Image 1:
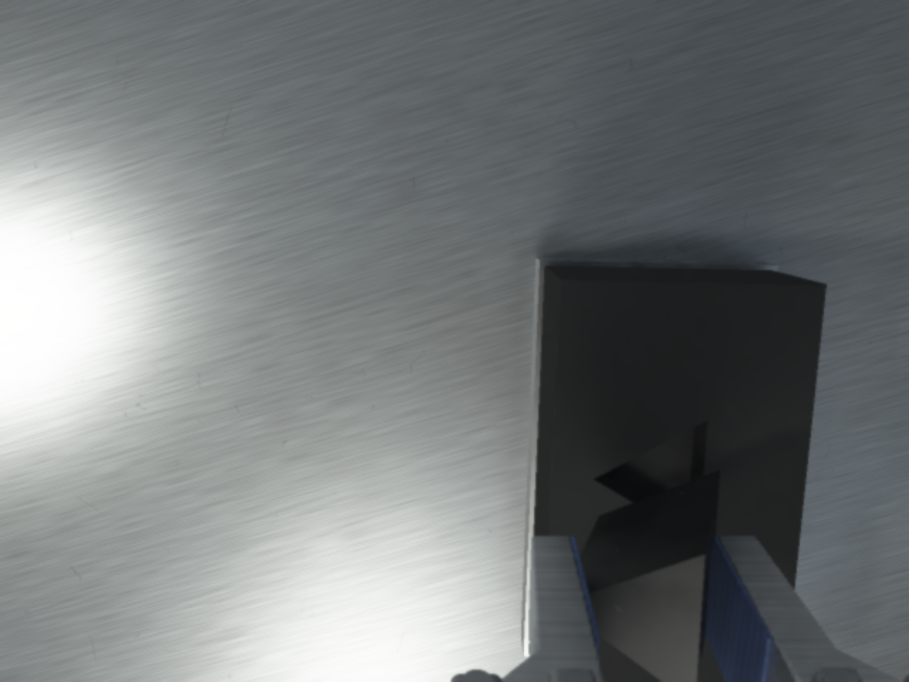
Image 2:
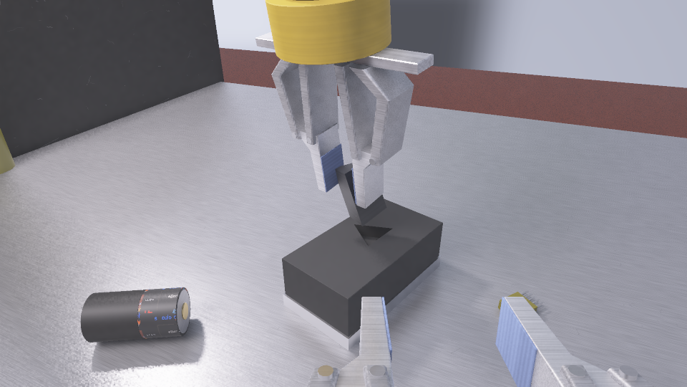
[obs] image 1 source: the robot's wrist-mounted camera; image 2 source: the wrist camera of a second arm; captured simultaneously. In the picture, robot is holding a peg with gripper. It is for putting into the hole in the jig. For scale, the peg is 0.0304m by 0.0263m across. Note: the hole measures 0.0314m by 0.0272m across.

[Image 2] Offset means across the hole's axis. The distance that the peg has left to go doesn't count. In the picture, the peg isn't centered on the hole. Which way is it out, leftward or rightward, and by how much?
Leftward, 4 mm
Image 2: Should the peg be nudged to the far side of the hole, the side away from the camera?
Yes
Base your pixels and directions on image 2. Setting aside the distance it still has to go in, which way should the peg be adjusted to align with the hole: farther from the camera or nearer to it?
Farther
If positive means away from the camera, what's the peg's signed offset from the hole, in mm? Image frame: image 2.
-3 mm
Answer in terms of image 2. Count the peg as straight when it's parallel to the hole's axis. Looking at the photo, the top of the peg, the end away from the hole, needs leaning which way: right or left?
right
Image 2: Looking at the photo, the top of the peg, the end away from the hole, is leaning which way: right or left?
left
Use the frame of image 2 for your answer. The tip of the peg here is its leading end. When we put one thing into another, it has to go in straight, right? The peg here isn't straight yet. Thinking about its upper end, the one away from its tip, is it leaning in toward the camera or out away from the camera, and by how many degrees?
Out away from the camera, 10 degrees.
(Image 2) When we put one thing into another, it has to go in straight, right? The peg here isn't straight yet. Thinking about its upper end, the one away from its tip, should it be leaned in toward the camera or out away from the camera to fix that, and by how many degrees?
In toward the camera, 10 degrees.
